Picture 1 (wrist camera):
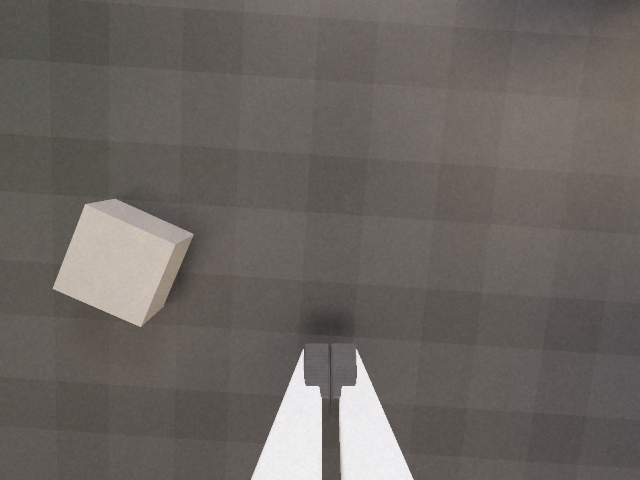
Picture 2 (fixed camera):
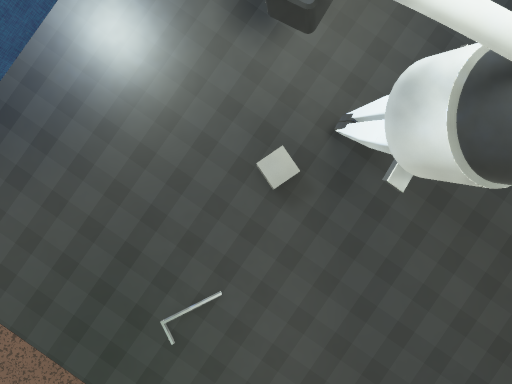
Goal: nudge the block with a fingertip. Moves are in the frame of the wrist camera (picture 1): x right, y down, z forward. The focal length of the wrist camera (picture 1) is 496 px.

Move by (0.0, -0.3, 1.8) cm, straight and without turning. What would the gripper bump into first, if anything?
The table

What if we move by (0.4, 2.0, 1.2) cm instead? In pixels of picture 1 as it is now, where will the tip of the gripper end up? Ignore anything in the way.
(339, 398)

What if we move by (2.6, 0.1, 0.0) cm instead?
(404, 356)

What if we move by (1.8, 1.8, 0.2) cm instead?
(379, 403)

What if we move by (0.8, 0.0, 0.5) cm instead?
(350, 350)

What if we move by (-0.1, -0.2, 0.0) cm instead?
(327, 346)
